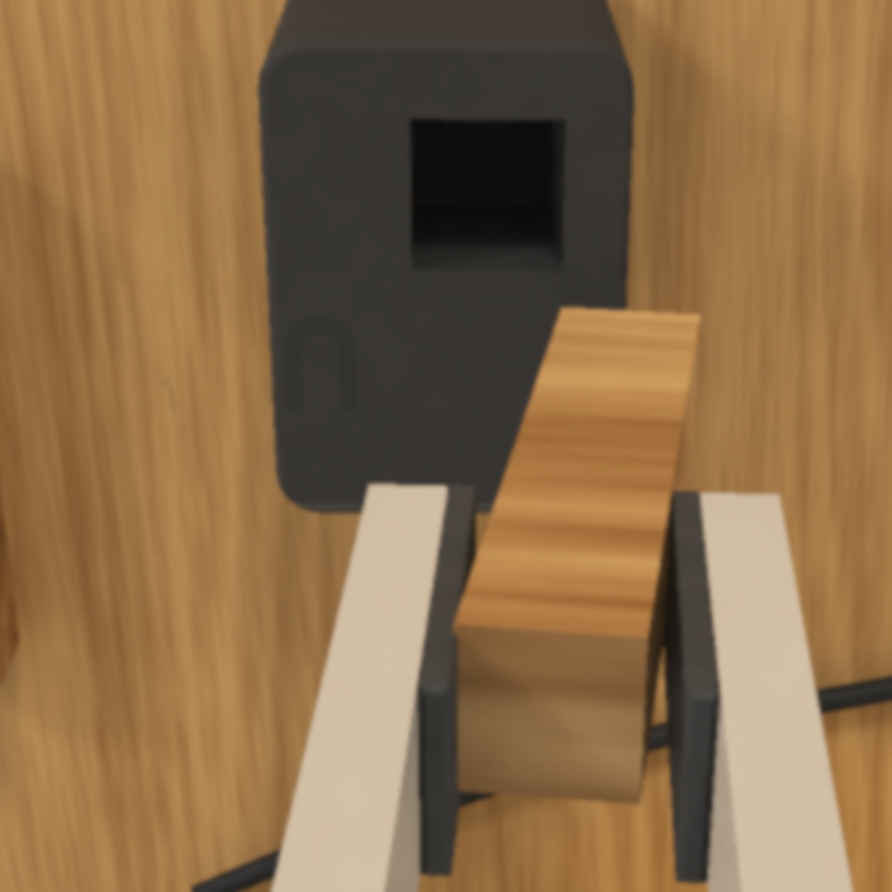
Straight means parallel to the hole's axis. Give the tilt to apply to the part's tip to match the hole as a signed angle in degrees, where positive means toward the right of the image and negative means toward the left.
-9°

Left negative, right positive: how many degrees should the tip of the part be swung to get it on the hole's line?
-9°

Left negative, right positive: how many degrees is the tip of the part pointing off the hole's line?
9°

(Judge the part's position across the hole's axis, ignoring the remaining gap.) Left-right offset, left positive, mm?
-10.5 mm

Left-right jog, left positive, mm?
10.5 mm

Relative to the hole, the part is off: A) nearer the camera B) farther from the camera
B

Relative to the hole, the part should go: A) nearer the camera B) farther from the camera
A
